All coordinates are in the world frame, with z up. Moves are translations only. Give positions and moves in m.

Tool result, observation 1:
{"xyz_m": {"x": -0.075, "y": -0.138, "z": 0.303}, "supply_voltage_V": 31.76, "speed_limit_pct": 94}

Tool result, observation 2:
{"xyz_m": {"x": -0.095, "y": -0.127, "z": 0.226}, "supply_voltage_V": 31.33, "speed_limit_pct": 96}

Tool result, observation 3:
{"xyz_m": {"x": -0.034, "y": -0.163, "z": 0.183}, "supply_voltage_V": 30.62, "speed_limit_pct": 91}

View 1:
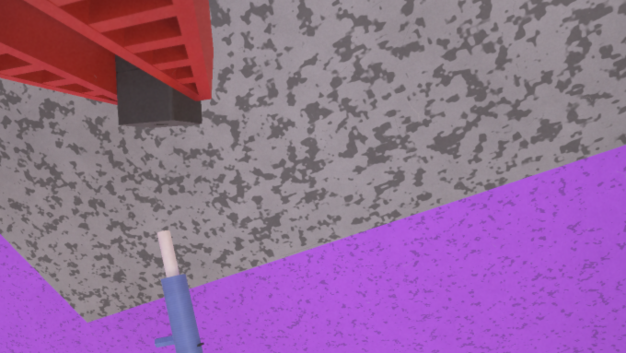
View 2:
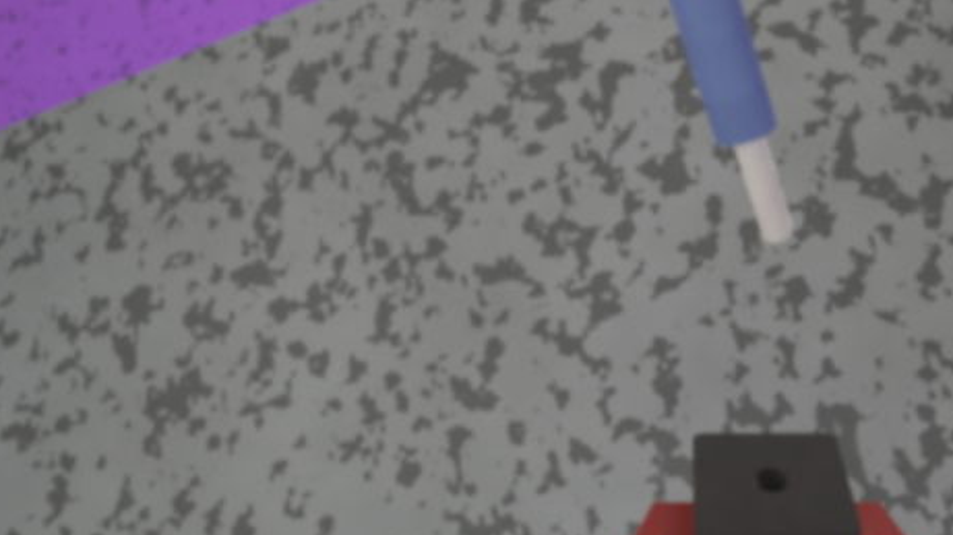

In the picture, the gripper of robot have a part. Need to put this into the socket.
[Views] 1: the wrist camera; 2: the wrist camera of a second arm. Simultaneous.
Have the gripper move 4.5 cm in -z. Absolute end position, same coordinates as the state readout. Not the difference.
{"x": -0.034, "y": -0.163, "z": 0.138}
